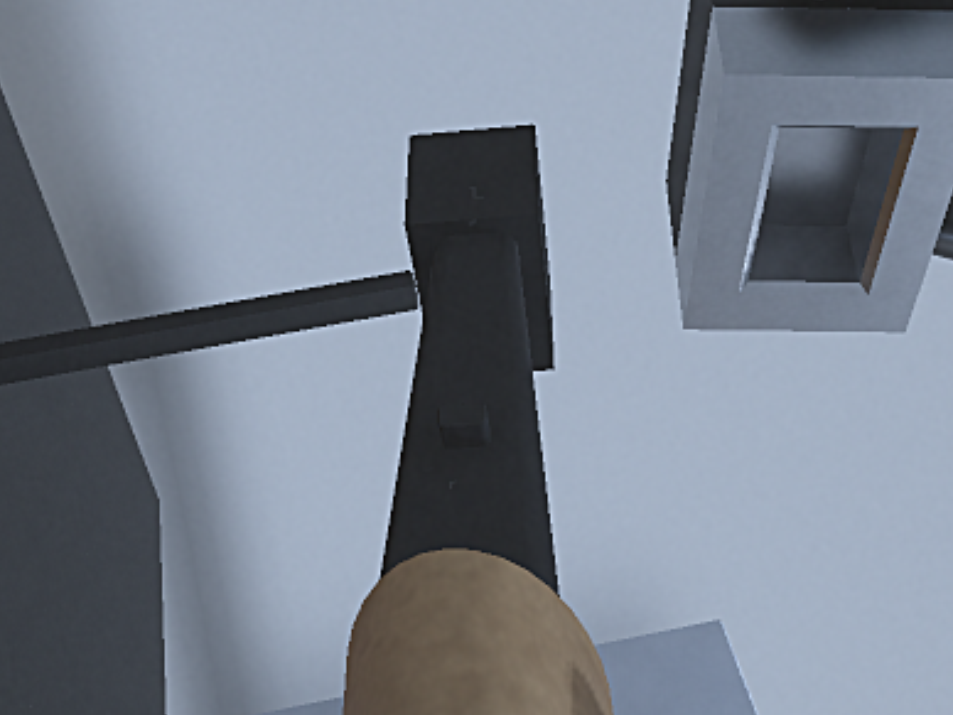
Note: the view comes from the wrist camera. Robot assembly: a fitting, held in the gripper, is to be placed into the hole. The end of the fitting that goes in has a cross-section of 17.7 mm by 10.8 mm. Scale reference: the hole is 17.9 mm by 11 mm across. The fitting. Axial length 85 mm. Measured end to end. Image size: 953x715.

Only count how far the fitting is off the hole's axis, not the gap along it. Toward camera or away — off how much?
8 mm toward the camera.
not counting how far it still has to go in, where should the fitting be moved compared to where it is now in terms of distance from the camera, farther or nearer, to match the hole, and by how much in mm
farther, 8 mm
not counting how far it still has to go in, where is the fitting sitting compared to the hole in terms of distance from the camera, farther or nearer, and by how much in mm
nearer, 8 mm
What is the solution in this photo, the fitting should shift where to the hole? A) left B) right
B
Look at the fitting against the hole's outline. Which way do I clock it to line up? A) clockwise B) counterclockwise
A
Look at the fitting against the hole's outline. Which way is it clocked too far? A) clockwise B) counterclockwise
B
